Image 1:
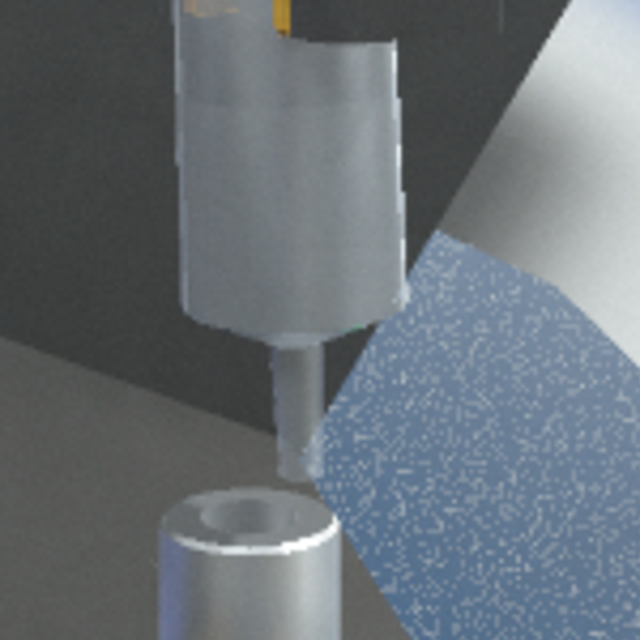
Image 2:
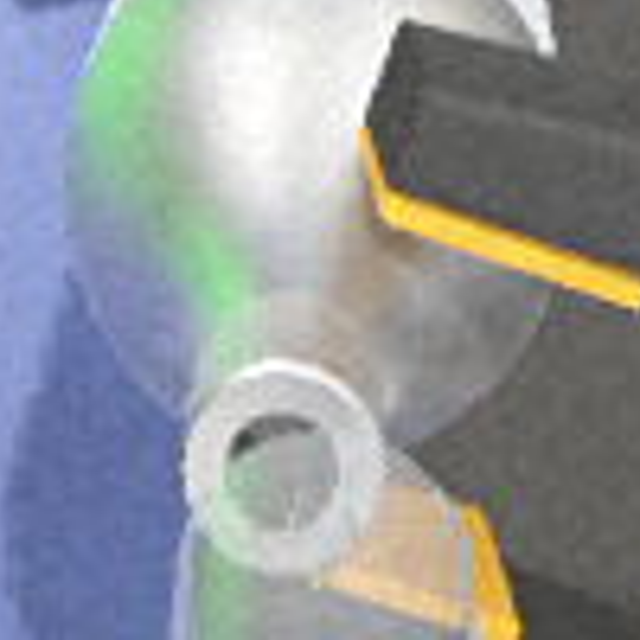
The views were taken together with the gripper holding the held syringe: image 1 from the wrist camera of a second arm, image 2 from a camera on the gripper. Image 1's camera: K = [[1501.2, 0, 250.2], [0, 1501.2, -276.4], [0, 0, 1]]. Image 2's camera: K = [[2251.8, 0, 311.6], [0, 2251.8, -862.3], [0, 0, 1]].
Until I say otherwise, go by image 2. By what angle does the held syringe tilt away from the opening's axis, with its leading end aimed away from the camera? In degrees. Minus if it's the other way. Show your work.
Leading end at (322, 452)
10 mm back along its center line: (323, 547)
If it were straight, that would be at (315, 538)
The difference has a component of 8.4 px farther from the camera
At about 16.97 px/mm, that's 8.4 / 16.97 = 0.5 mm
Its back end leans asin(0.5 / 10) = 3° that way, so its leading end points closer to the camera
Answer: -3
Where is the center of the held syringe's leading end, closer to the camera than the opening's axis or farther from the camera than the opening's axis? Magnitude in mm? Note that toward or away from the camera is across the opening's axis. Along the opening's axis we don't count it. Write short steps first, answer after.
Image 2: leading end at (322, 452), opening at (281, 472)
Image 1: leading end at (301, 473), opening at (249, 516)
Let g be the gap along the axis, d the offset away from image 2's camera, and s the offset to the right in image 2
s ≈ 2.6 mm
In image 2 it looks -1.4 mm out along the axis: 0.46 g + 0.89 d - 0.01 s = -1.4
In image 1 it looks 2.9 mm out along the axis: 0.95 g - 0.08 d - 0.3 s = 2.9
Solving: g = 3.6 mm, d = -3.4 mm
Answer: 3.4 mm closer
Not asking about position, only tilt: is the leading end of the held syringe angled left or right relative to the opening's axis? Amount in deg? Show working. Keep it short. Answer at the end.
Leading end at (322, 452)
10 mm back along its center line: (323, 547)
If it were straight, that would be at (315, 538)
The difference has a component of 8.5 px right
At about 16.47 px/mm, that's 8.5 / 16.47 = 0.5 mm
Its back end leans asin(0.5 / 10) = 3° that way, so its leading end points left
Answer: 3° left
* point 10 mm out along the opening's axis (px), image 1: (249, 380)
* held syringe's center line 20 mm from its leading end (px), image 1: (291, 208)
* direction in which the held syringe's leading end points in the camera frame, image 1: [0.04, 0.99, -0.11]
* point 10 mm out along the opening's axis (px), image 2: (271, 556)
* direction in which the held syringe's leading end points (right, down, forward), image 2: [0.00, 0.01, 1.00]
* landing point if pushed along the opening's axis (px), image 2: (325, 424)
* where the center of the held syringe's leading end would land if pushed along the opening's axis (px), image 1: (301, 523)
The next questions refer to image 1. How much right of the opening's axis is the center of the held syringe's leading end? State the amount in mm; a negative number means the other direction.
4.0
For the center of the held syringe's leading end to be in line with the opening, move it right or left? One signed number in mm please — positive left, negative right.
4.0
